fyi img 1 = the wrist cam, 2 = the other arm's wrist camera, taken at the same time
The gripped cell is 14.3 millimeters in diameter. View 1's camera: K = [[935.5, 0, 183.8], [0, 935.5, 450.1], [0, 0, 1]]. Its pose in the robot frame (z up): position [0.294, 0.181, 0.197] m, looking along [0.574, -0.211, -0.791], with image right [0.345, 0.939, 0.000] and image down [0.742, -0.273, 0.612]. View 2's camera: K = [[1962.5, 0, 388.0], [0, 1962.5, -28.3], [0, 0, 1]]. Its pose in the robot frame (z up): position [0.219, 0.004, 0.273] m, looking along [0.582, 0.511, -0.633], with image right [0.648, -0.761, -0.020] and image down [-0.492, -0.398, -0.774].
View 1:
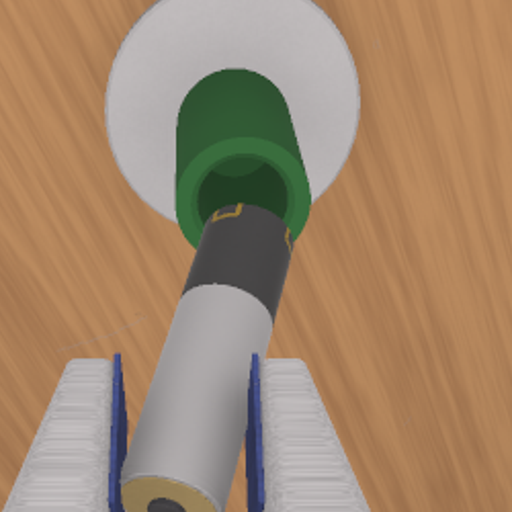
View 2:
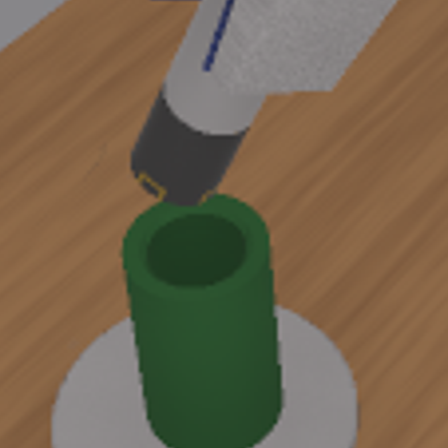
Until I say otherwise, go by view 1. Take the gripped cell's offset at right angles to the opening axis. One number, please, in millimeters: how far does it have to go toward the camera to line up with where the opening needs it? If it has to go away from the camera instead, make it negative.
-2 mm
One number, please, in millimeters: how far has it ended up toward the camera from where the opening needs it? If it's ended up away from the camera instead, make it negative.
+2 mm
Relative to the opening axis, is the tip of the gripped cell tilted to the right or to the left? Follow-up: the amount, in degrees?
right, 17 degrees
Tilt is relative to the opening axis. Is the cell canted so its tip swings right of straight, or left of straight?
Right
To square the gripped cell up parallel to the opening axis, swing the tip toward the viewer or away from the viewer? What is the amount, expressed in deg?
away, 16 degrees
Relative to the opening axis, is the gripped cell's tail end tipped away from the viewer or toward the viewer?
away
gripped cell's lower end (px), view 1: [248, 238]
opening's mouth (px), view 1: [242, 204]
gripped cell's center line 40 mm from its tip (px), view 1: [186, 444]
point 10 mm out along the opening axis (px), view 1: [245, 229]
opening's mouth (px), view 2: [195, 245]
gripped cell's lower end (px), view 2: [174, 169]
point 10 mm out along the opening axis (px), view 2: [190, 200]
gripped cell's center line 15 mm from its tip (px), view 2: [205, 107]
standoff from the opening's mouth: 18 mm
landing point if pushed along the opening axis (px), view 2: [184, 249]
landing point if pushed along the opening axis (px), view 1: [243, 193]
